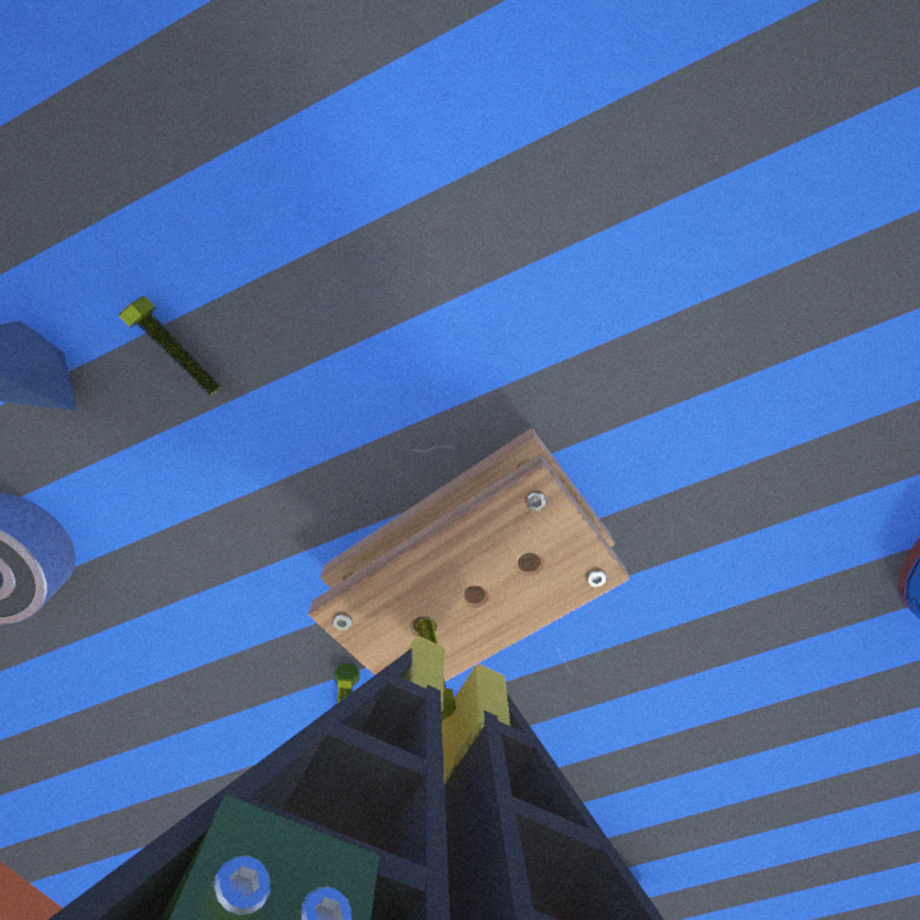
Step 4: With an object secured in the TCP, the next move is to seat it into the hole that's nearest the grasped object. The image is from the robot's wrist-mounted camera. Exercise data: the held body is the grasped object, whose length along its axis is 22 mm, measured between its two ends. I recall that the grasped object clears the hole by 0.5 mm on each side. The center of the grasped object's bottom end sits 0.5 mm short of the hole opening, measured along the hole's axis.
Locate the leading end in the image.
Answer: [425, 624]
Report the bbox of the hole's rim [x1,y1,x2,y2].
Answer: [412, 618, 434, 635]
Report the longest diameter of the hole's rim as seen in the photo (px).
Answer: 22 px
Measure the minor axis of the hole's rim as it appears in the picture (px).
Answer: 17 px
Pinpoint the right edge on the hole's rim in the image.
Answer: [434, 627]
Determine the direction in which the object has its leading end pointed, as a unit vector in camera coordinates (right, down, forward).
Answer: [-0.18, -0.50, 0.85]
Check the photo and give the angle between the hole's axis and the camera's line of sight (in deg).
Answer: 42°
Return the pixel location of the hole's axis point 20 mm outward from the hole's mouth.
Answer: [418, 699]
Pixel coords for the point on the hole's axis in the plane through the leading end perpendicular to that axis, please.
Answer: [422, 628]
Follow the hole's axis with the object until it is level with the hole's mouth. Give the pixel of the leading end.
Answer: [425, 623]
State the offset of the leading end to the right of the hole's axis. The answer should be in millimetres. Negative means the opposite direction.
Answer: 0.5
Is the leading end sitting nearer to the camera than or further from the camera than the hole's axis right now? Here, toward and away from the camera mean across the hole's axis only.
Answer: nearer
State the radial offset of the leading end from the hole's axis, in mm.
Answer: 1.3 mm
